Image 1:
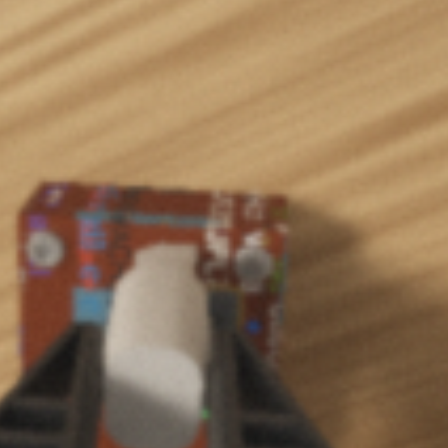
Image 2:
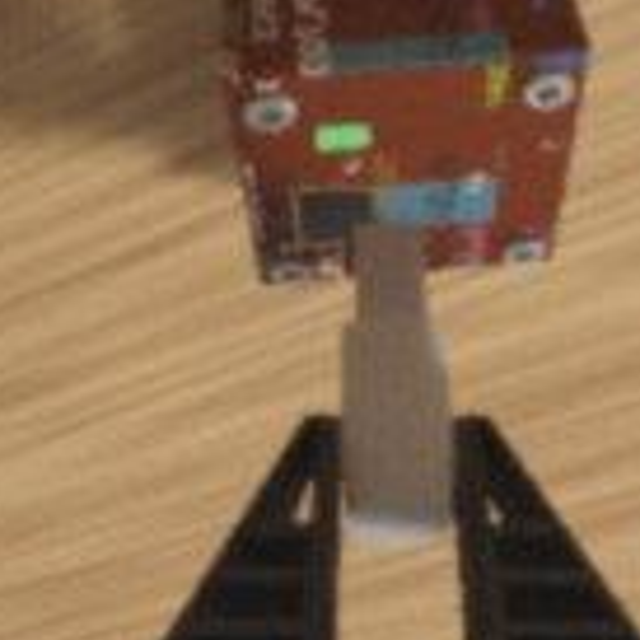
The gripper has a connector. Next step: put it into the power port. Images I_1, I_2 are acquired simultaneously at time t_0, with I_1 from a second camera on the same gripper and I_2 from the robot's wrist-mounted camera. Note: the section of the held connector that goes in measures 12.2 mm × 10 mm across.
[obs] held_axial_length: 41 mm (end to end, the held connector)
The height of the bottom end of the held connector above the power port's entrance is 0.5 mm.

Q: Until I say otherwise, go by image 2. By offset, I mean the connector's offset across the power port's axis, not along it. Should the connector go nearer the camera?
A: Yes

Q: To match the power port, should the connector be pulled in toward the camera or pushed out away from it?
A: Pulled in

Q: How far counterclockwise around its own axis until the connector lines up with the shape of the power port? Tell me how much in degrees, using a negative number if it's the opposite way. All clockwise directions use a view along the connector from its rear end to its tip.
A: 1

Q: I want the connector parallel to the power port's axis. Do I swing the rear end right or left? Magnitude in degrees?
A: Right, 4°

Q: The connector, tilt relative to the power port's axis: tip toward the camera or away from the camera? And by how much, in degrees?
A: Toward, 1°

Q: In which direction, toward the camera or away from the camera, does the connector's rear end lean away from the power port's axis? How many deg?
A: Away, 1°
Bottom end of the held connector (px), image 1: [164, 276]
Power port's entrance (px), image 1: [206, 322]
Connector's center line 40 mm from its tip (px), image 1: [152, 399]
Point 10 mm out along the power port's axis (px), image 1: [202, 350]
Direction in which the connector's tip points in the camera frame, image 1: [0.11, -0.30, 0.95]
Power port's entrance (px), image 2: [336, 215]
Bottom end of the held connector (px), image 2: [387, 246]
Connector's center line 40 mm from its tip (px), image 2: [400, 518]
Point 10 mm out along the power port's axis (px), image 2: [340, 274]
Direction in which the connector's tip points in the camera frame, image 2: [-0.02, -0.72, 0.69]
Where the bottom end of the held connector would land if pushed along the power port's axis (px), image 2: [387, 243]
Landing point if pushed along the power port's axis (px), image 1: [165, 275]

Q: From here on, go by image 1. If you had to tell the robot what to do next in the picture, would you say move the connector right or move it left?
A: I'd say move it right.

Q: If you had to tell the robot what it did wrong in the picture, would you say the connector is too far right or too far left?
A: I'd say it's too far left.
